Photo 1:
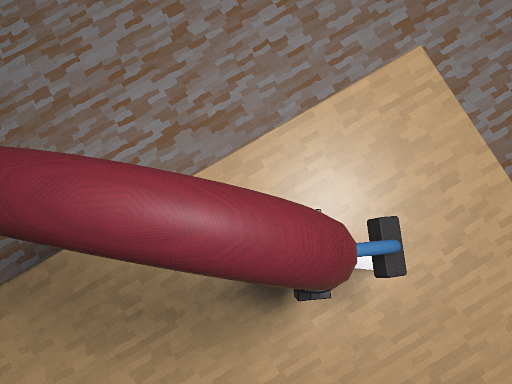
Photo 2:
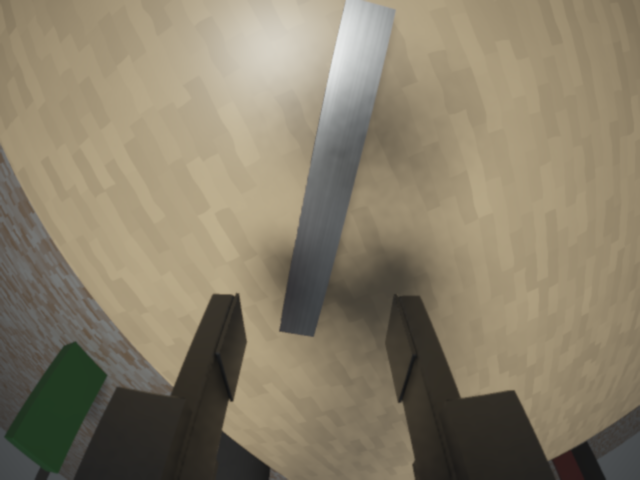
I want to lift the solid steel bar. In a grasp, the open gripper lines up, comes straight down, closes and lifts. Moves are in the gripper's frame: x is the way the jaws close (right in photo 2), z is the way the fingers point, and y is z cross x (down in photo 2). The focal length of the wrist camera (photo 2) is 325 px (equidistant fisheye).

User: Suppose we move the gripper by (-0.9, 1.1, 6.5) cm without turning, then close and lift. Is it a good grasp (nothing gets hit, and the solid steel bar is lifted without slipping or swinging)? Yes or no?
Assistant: Yes

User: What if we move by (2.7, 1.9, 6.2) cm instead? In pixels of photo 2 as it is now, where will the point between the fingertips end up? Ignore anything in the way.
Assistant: (366, 271)

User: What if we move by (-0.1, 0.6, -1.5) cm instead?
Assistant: (312, 364)

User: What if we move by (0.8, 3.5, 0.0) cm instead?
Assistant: (333, 381)

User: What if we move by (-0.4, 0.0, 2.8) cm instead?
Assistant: (306, 276)

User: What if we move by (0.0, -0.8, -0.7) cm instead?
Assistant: (316, 315)

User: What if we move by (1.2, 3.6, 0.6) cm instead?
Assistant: (342, 373)

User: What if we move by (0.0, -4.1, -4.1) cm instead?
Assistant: (316, 299)

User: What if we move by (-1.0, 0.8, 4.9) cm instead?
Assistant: (296, 267)
